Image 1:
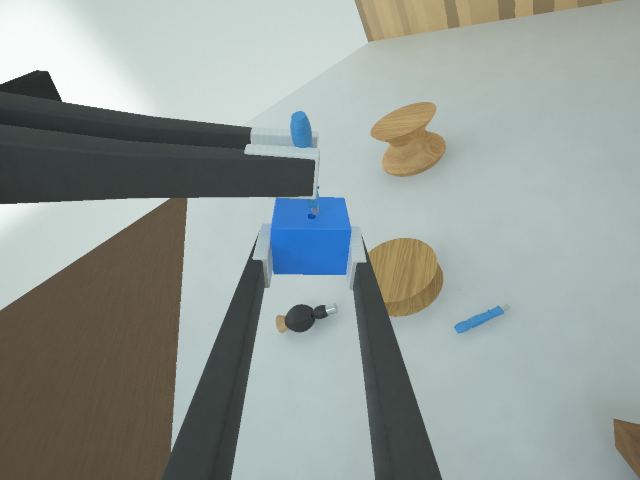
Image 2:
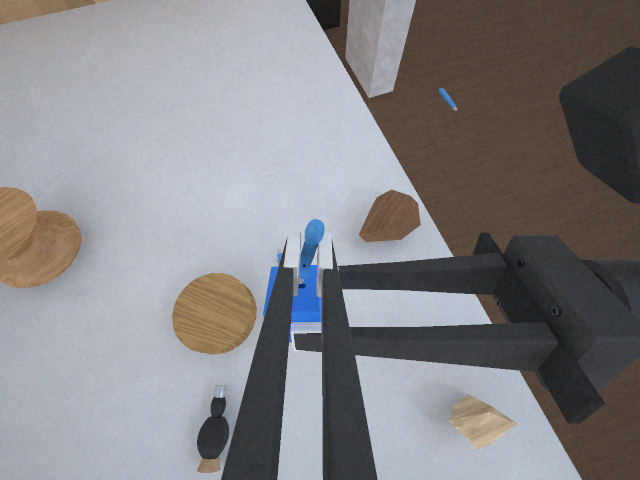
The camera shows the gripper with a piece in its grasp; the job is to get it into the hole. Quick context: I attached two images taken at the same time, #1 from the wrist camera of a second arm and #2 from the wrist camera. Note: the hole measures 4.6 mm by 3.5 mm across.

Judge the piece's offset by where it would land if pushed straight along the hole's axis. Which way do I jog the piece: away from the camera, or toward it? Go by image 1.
toward
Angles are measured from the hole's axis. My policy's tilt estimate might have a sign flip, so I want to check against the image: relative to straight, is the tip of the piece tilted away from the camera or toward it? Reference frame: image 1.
The tip is tilted away from the camera.
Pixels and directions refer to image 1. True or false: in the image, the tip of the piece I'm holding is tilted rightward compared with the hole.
True
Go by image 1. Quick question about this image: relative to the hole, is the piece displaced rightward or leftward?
It's displaced rightward.
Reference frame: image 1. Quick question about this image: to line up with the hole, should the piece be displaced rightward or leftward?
It should be displaced leftward.
